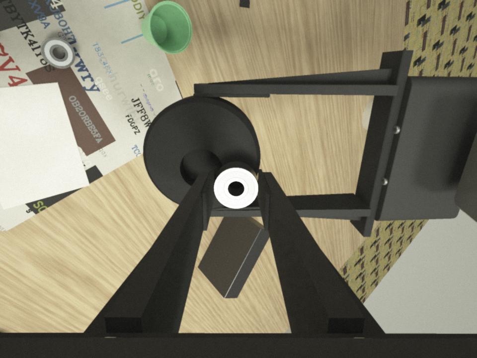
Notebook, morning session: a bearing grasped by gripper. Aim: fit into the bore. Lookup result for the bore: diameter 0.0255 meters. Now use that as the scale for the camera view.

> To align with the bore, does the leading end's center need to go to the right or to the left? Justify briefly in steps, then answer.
Leading end at [236, 181], bore at [201, 169]
Gap along the axis ≈ 2.1 mm
Pushed straight in, it lands at [236, 180]
Its miss has a component of 36.2 px to the right
Scale that way ≈ 1.66 px/mm
Offset = 36.2 / 1.66 = 21.8 mm
Answer: Left
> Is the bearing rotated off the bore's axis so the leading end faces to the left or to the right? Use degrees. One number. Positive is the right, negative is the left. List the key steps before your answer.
Leading end at [236, 181]
10 mm back along its center line: [236, 188]
If it were straight, that would be at [236, 188]
The difference has a component of 0.0 px to the right
At about 1.76 px/mm, that's 0.0 / 1.76 = 0.0 mm
Its back end leans asin(0.0 / 10) = 0° that way
Answer: 0
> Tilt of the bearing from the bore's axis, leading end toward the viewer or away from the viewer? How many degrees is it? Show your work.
If it were straight, the bearing would be seen about 22° from end-on
It's seen about 22° from end-on
Its back end leans 22 - 22 = 0°
Answer: 0°
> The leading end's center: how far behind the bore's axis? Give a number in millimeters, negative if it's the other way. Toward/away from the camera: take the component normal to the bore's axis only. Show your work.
Leading end at [236, 181], bore at [201, 169]
Gap along the axis ≈ 2.1 mm
Pushed straight in, it lands at [236, 180]
Its miss has a component of 4.5 px away from the viewer
Scale that way ≈ 1.55 px/mm
Offset = 4.5 / 1.55 = 2.9 mm
Answer: 2.9
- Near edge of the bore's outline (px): [204, 149]
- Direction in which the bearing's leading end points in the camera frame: [-0.01, -0.37, 0.93]
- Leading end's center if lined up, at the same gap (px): [200, 170]
